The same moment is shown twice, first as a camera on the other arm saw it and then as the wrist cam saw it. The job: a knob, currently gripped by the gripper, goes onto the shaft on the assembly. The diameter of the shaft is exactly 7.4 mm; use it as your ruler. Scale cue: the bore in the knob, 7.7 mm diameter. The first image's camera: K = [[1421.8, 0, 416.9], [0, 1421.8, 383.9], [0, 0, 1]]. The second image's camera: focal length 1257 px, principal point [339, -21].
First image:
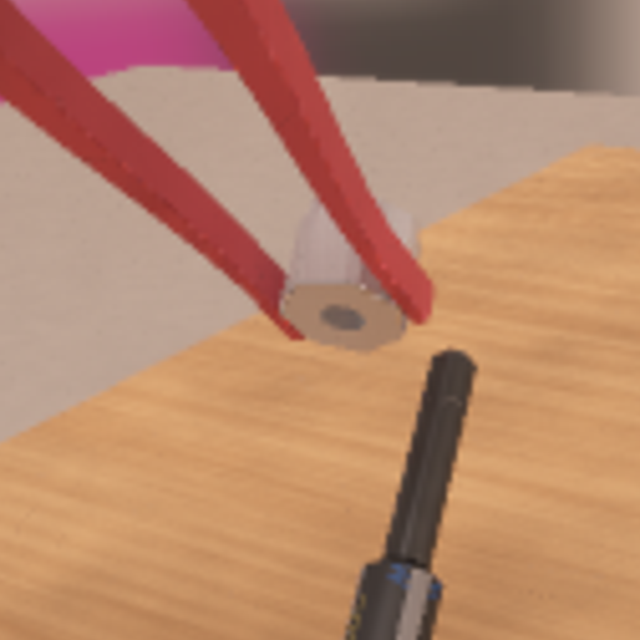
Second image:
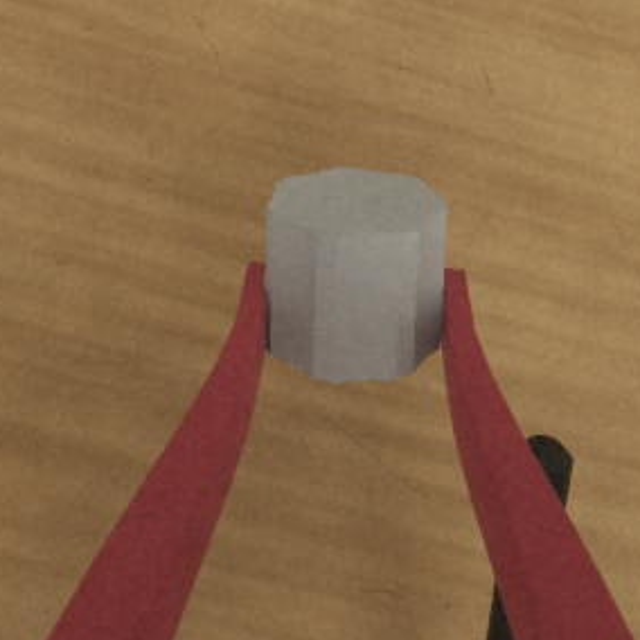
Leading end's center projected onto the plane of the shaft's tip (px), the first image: [328, 369]
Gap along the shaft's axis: 10.0 mm
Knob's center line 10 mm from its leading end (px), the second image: [354, 264]
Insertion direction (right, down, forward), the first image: [-0.22, 0.87, -0.44]
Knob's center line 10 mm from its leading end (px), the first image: [353, 270]
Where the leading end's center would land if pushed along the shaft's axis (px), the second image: [343, 411]
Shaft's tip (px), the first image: [456, 356]
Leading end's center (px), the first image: [342, 318]
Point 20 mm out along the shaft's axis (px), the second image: [568, 297]
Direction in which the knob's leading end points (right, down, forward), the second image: [-0.02, 0.98, 0.21]
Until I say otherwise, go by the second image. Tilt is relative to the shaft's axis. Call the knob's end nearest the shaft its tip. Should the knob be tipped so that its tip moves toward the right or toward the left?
Its tip should move toward the left.
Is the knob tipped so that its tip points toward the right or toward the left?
Its tip points toward the right.
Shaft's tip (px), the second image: [545, 445]
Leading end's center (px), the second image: [351, 339]
